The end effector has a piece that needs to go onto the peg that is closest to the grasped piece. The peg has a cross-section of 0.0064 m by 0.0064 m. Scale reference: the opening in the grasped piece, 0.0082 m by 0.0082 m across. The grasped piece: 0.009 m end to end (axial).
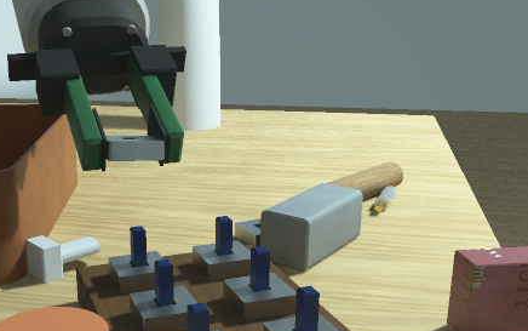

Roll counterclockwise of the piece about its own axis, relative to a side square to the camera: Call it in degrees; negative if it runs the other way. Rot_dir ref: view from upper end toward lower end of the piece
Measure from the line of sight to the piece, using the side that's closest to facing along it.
+14
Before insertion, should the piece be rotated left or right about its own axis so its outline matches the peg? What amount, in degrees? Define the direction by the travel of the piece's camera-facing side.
0°
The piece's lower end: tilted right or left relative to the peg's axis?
Left
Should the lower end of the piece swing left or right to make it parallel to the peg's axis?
Right
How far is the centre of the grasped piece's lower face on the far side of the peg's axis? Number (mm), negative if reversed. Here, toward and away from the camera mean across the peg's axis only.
+1
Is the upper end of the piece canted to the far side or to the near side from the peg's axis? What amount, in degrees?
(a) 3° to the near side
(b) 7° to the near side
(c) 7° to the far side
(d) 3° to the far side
c
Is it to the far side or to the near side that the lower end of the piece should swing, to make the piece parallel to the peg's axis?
Far side
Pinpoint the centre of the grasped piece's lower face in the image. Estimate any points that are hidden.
x=130, y=157
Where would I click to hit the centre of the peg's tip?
x=137, y=227
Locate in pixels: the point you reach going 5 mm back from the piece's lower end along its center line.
x=130, y=146
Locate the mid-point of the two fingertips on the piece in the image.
x=134, y=153
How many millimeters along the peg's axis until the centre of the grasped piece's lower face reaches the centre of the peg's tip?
34 mm
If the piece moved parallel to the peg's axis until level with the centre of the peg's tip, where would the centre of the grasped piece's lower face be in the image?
x=133, y=227
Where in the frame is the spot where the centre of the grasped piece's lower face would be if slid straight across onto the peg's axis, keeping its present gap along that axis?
x=135, y=157
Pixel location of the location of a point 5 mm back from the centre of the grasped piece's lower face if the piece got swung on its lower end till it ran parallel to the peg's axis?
x=130, y=147
